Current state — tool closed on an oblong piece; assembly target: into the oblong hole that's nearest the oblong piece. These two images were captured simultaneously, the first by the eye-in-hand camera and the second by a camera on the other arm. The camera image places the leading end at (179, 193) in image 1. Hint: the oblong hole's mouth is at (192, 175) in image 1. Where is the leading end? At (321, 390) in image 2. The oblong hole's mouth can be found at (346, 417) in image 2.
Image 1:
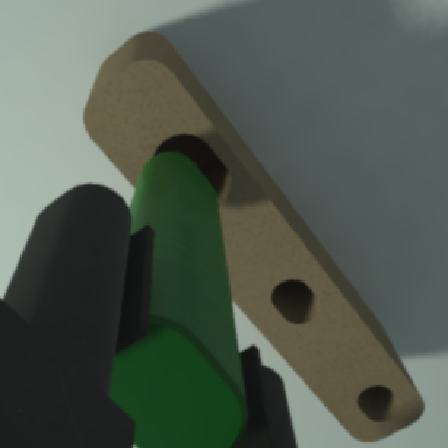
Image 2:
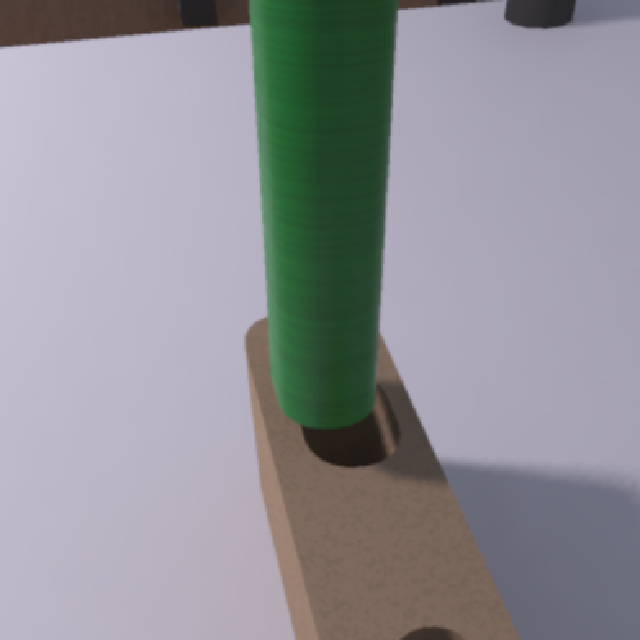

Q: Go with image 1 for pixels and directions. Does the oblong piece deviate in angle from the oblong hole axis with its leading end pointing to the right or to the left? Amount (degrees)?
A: 2 degrees right
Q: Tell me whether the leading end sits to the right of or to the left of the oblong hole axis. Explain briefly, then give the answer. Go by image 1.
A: Leading end at (179, 193), oblong hole at (192, 175)
Gap along the axis ≈ 8.7 mm
Pushed straight in, it lands at (178, 183)
Its miss has a component of 14.8 px to the left
Scale that way ≈ 2.92 px/mm
Offset = 14.8 / 2.92 = 5.1 mm
So: Left
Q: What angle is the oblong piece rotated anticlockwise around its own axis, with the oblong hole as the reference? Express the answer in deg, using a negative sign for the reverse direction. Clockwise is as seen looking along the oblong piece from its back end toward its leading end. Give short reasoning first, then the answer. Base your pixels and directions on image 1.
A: Across its leading end, its midline runs from (157, 209) to (201, 176)
Matched to the oblong hole, that would run from (157, 209) to (201, 176)
So it's rolled about 0°
So: 0
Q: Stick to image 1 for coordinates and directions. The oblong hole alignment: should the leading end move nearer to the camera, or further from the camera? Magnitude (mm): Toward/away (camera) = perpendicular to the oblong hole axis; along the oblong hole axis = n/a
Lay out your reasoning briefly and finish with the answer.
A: Image 1: leading end at (179, 193), oblong hole at (192, 175)
Image 2: leading end at (321, 390), oblong hole at (346, 417)
Let g be the gap along the axis, d the offset away from image 1's camera, and s the offset to the right in image 1
s ≈ -5.1 mm
In image 1 it looks 5.2 mm out along the axis: 0.36 g + 0.93 d + 0.03 s = 5.2
In image 2 it looks 5.6 mm out along the axis: 0.72 g - 0.67 d - 0.2 s = 5.6
Solving: g = 8.6 mm, d = 2.4 mm
So: 2.4 mm nearer
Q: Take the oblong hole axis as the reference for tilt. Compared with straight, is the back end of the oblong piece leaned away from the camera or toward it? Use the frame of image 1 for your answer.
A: Toward the camera
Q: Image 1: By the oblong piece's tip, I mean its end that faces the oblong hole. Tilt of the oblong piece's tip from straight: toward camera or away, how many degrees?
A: Away, 7°
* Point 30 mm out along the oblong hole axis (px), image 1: (197, 211)
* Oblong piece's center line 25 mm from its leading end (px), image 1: (177, 216)
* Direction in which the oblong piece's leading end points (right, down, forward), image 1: [0.05, -0.38, 0.92]
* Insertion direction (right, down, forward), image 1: [-0.01, -0.49, 0.87]
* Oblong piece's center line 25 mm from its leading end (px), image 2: (321, 282)
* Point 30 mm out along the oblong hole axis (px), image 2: (349, 305)
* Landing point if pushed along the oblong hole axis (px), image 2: (322, 419)
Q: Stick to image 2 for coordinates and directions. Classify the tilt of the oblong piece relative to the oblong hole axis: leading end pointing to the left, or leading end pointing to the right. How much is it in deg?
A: 0 degrees
